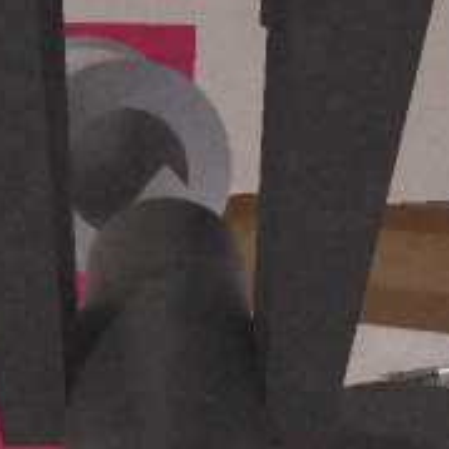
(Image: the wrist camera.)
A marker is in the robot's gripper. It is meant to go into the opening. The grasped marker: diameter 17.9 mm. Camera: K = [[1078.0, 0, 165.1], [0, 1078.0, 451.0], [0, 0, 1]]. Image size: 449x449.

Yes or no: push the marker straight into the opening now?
No. Swing the marker's back end 12.1° right and 14.4° toward the top of the picture, pivoting on its leading end. Move the marker 2 mm left and 3 mm toward the bottom of the picture. Then guide it straight in.
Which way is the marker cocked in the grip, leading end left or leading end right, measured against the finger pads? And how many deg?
0.0°
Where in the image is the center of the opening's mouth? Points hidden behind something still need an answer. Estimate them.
[127, 174]
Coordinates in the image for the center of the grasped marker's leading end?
[165, 172]
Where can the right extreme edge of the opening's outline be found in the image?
[188, 172]
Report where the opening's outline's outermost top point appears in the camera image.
[126, 108]
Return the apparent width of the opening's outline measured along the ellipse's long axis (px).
129 px
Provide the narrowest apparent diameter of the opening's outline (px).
123 px
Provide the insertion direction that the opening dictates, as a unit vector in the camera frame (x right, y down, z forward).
[-0.22, -0.38, 0.90]
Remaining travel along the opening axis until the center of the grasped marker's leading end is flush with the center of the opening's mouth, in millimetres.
Can't tell exactly from nearly end-on: probably 14 to 32 mm. A look from the side would settle it.
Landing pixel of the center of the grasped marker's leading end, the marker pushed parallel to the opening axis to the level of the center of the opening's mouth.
[138, 154]
